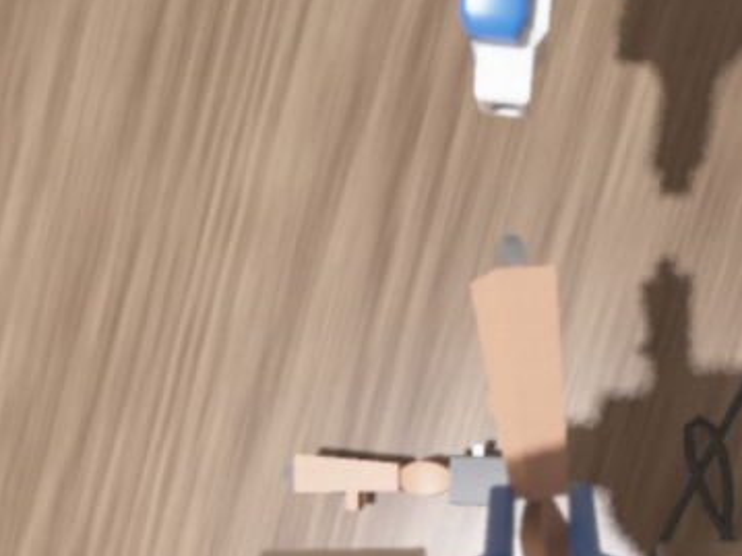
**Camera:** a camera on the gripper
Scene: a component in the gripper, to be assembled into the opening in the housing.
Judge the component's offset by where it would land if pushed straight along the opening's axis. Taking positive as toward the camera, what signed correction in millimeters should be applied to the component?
+3.1 mm

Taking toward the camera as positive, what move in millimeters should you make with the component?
3.1 mm
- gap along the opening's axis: 14.3 mm
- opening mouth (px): (503, 108)

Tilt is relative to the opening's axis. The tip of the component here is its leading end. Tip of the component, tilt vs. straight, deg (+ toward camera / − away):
-7°

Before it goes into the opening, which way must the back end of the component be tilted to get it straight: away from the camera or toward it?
The back end must be tilted 7° away from the camera.

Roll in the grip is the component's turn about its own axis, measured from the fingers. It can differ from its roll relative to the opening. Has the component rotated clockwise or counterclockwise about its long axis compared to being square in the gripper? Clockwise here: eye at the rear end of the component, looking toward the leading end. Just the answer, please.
clockwise
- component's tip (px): (506, 237)

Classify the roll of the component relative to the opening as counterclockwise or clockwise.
clockwise
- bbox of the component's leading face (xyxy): [495, 234, 517, 240]
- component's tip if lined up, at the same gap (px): (494, 234)

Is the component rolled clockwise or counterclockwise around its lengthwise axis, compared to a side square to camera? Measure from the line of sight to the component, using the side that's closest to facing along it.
clockwise

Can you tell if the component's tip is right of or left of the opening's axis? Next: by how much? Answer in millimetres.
right, 1.6 mm

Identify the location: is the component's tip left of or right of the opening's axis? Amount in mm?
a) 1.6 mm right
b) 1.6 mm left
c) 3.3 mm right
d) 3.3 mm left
a

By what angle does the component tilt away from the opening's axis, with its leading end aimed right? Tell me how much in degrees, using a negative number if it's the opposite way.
-12

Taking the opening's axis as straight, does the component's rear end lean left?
no
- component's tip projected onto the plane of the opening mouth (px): (516, 116)
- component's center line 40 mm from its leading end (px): (544, 535)
